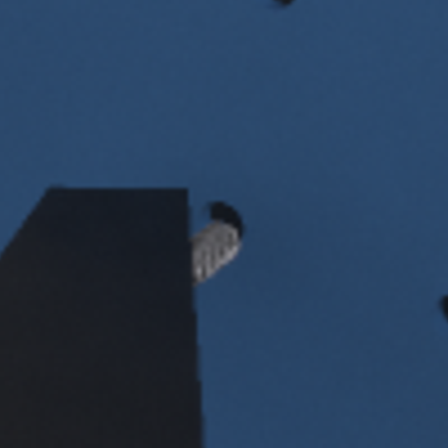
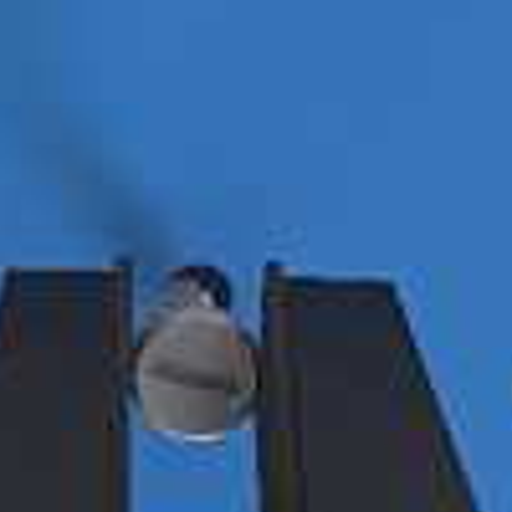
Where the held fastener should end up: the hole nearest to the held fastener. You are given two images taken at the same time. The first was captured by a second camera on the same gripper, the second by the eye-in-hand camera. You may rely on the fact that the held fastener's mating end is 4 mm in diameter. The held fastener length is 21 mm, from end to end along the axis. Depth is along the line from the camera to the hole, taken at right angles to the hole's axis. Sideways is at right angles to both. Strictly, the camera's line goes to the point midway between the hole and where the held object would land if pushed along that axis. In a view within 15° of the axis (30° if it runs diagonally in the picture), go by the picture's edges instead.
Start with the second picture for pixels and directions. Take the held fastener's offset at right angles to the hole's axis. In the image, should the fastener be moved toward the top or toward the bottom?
Top

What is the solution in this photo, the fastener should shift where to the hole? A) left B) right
B

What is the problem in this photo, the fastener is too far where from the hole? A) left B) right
A

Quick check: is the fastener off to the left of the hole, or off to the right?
It's off to the left.
